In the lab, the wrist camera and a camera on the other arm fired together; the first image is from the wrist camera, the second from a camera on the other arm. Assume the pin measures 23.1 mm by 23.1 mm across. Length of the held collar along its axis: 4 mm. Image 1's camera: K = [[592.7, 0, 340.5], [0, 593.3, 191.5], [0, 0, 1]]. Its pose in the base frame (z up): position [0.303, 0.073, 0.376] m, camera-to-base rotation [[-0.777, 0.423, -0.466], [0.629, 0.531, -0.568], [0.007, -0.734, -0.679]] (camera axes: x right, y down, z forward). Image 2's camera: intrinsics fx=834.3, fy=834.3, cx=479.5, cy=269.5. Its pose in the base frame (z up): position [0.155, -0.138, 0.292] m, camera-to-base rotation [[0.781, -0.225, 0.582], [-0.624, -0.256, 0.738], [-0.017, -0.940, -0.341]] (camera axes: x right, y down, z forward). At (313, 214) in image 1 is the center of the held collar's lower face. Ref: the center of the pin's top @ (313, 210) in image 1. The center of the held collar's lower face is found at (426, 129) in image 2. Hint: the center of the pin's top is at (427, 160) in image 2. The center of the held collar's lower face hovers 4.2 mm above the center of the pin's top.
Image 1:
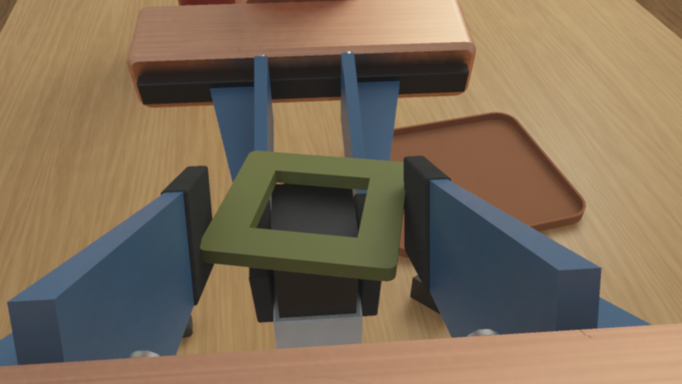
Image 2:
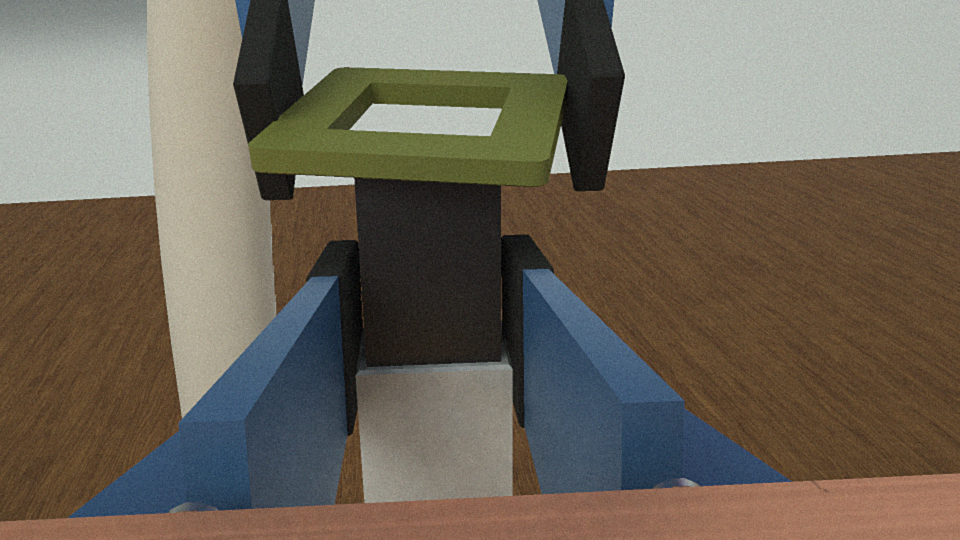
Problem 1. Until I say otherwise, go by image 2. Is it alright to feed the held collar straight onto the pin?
Not yet. Swing the held collar's tail end 9° away from the camera, pivoting on its bottom. Turn it 13° counterclockwise, as seen from its tail end. Move the held collar 5.8 mm towards the camera. Then push it straight on.
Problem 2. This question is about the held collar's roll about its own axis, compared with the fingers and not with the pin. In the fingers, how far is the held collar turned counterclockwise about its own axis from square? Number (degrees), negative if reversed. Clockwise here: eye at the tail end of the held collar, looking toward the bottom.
-13
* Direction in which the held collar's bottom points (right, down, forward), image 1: [0.00, 0.83, 0.56]
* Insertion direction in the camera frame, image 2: [0.01, 0.94, 0.34]
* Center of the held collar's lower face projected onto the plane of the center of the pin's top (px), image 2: (426, 153)
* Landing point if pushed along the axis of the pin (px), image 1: (314, 225)
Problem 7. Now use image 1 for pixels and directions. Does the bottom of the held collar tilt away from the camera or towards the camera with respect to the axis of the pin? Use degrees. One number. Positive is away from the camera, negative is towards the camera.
-9
